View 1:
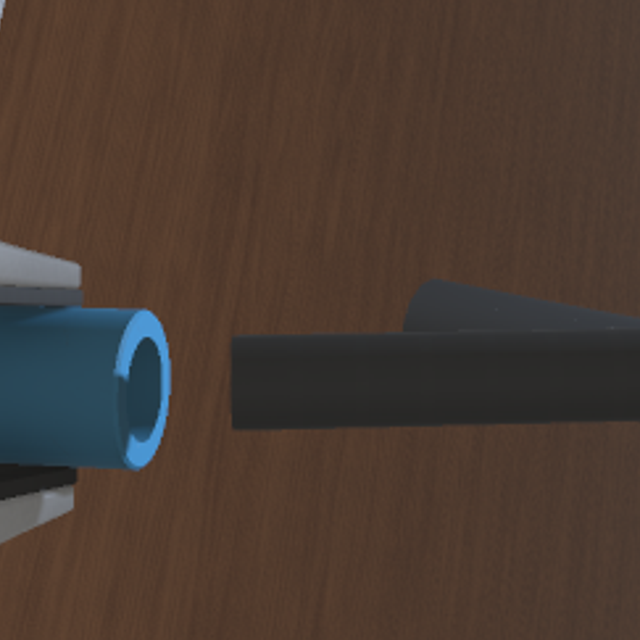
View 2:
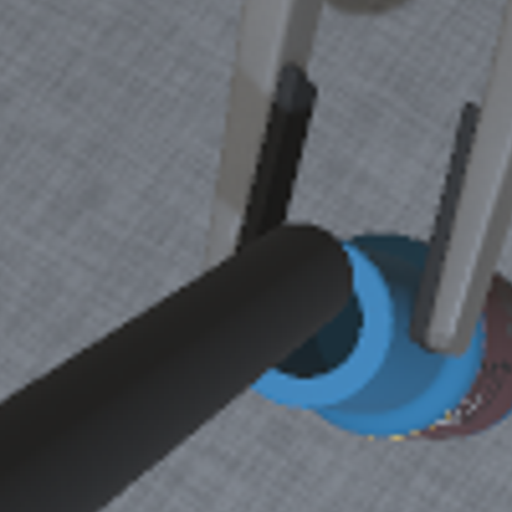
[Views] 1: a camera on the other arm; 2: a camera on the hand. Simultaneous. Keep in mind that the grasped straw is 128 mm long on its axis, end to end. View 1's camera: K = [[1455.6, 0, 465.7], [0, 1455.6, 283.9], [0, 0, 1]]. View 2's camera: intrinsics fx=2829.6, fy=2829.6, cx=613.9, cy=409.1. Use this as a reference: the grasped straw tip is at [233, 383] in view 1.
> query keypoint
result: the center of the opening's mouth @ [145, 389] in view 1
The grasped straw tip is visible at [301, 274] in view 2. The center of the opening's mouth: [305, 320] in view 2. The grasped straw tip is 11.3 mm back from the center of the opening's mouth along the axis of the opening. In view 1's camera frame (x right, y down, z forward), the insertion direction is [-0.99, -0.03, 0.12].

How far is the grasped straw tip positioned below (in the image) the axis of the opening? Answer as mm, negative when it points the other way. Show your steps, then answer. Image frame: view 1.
Tip at [233, 383], opening at [145, 389]
Gap along the axis ≈ 11.3 mm
Pushed straight in, it lands at [132, 378]
Its miss has a component of 10.4 px up in the image
Scale that way ≈ 9.09 px/mm
Offset = 10.4 / 9.09 = 1.1 mm
=> -1.1
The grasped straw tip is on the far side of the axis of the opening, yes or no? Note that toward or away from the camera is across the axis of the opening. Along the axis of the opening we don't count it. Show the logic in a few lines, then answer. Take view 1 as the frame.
View 1: tip at [233, 383], opening at [145, 389]
View 2: tip at [301, 274], opening at [305, 320]
Let g be the gap along the axis, d the offset away from view 1's camera, and s the offset downward in view 1
s ≈ -1.1 mm
In view 1 it looks 9.2 mm out along the axis: 0.94 g + 0.33 d = 9.2
In view 2 it looks -4.2 mm across the axis (down is positive): 1.0 d - 0.08 s = -4.2
Solving: g = 11.3 mm, d = -4.3 mm
=> No
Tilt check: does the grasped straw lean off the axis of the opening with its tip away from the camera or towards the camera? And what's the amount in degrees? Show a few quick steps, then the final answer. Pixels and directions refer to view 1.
If it were straight, the grasped straw would be seen about 74° from end-on
It's seen about 87° from end-on
Its back end leans 87 - 74 = 13° away from the camera, so its tip points towards the camera
=> 13 deg towards
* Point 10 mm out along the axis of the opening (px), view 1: [232, 393]
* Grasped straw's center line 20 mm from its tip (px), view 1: [417, 379]
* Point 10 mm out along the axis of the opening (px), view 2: [281, 315]
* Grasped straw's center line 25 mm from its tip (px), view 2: [236, 321]
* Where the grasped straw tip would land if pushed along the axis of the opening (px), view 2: [327, 281]
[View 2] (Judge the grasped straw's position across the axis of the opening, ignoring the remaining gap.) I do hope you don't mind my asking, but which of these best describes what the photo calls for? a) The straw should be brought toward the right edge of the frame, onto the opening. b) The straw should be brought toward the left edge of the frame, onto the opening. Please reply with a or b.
b
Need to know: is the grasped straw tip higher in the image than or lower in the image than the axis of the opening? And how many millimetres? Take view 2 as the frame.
3.8 mm higher
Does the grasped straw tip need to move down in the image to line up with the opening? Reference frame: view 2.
Yes
